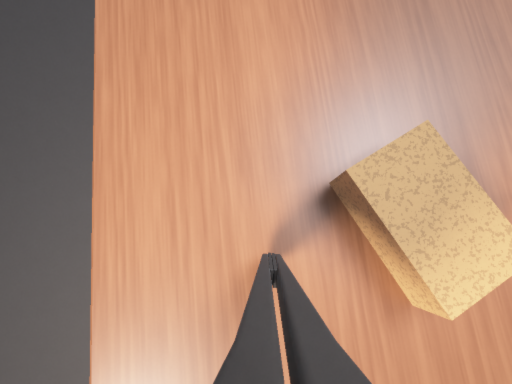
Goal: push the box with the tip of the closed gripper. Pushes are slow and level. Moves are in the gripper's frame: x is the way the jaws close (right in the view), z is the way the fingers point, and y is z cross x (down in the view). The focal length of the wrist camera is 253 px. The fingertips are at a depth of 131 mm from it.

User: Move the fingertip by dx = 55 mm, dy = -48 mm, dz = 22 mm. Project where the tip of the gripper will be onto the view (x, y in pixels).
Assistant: [369, 165]

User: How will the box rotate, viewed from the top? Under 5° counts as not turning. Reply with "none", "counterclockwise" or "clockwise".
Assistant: clockwise

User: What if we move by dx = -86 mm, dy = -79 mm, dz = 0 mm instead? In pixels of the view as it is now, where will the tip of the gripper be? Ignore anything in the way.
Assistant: [82, 94]

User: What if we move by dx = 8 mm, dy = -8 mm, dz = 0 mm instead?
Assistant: [287, 246]
